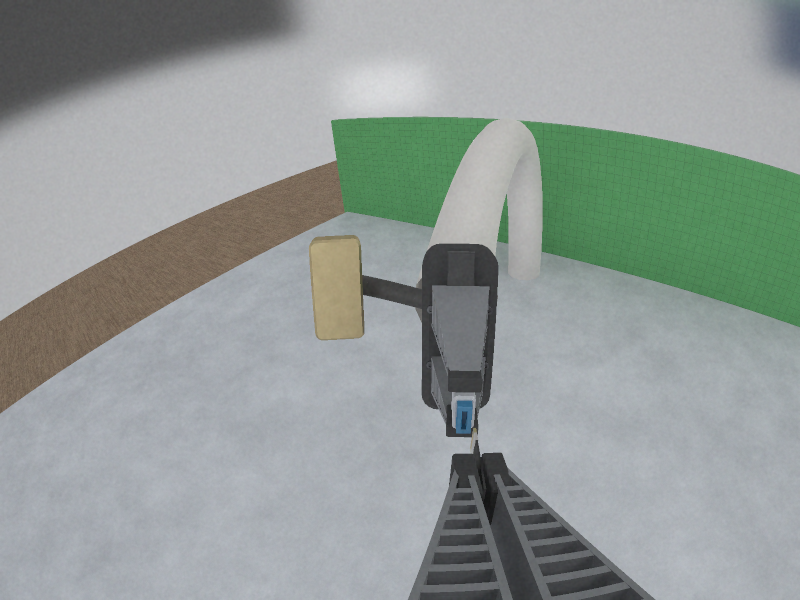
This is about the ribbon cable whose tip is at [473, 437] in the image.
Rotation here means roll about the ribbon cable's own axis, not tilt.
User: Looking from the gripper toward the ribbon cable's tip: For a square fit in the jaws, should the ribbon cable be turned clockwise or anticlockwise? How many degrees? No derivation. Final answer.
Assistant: anticlockwise, 4°
